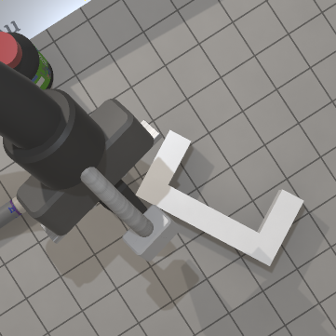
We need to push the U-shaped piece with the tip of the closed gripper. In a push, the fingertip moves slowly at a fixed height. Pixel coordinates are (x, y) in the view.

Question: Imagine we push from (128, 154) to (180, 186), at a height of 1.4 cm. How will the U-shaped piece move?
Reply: It slides along with almost no turn.
